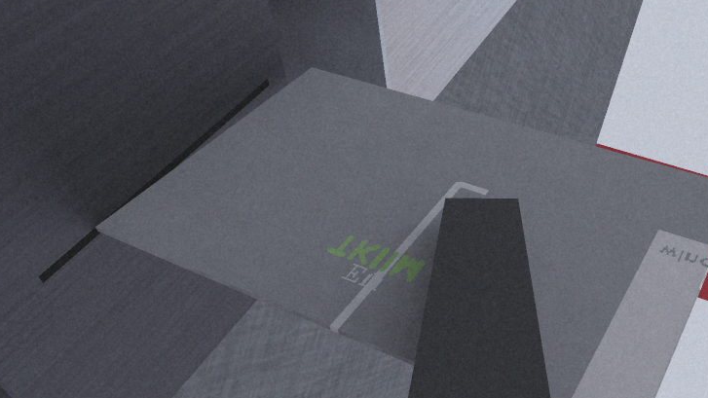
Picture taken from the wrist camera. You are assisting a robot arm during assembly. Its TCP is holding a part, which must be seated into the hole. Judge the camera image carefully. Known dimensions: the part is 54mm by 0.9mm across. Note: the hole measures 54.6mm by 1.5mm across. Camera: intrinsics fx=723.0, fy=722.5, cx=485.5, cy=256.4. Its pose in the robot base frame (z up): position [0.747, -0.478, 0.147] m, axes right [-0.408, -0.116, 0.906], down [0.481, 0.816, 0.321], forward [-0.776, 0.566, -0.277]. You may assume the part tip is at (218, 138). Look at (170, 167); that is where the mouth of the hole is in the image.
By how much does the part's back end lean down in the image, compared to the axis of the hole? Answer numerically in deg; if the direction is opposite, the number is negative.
0
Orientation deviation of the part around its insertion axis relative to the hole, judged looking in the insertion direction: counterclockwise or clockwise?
clockwise
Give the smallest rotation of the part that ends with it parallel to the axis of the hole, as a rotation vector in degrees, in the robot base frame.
[-2, -3, 0]
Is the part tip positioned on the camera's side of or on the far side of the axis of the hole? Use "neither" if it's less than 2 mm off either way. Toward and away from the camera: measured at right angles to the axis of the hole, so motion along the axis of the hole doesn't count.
Far side
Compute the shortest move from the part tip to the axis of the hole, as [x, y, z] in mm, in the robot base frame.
[10.3, 1.8, 0.0]
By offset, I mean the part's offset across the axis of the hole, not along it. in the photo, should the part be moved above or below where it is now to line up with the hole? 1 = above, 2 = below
2
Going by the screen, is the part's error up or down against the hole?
The error is up on the screen.
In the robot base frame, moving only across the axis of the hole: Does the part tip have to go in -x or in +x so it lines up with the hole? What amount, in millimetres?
+x, 10 mm
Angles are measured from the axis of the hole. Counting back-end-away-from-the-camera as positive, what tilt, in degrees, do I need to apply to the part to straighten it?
4 degrees
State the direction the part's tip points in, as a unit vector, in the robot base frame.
[-0.05, 0.04, -1.00]
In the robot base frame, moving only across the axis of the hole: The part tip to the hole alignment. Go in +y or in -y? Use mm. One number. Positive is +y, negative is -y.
2
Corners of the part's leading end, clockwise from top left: (101, 221), (306, 70), (307, 74), (104, 225)
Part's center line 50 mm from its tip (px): (465, 221)
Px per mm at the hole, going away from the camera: 4.2
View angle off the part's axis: 48°
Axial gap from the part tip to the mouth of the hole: 1 mm
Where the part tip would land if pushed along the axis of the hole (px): (212, 136)
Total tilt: 4°
